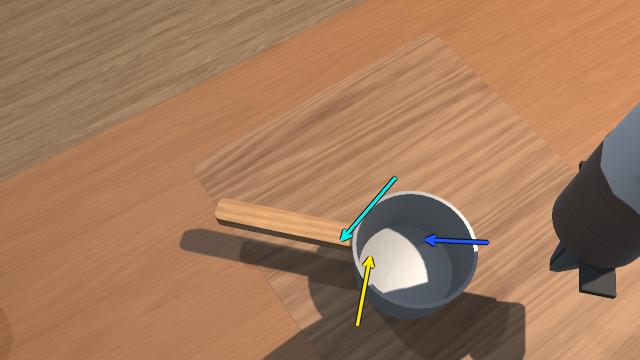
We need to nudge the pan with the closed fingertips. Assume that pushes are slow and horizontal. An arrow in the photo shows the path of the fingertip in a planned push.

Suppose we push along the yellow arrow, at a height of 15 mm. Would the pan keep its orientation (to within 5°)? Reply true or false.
false
